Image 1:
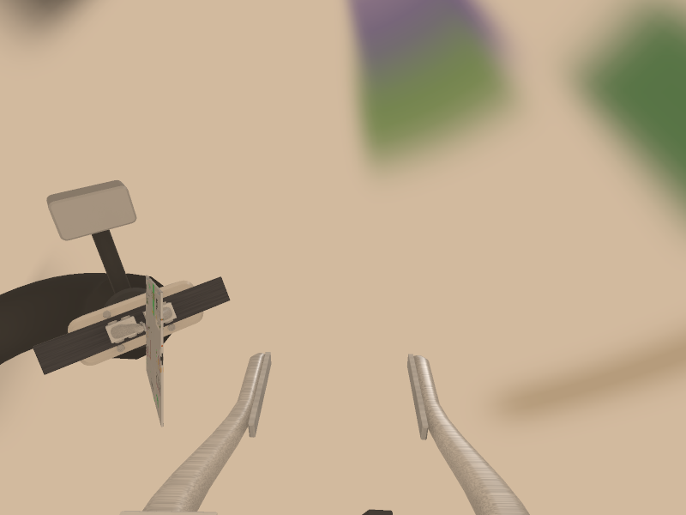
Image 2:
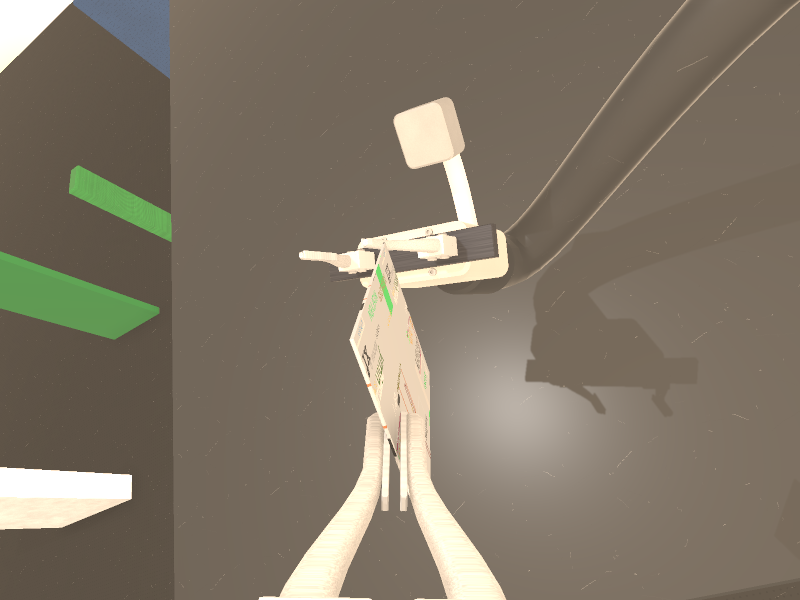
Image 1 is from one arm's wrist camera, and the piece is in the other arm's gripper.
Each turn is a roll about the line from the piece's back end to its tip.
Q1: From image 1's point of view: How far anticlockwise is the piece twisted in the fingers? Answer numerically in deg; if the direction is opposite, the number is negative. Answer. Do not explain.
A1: -18.9
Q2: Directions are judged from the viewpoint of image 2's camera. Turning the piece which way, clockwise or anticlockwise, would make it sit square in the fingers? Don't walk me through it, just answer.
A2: clockwise
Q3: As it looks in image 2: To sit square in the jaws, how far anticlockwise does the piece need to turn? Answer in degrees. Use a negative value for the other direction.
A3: -18.9
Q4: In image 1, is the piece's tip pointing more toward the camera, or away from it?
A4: toward
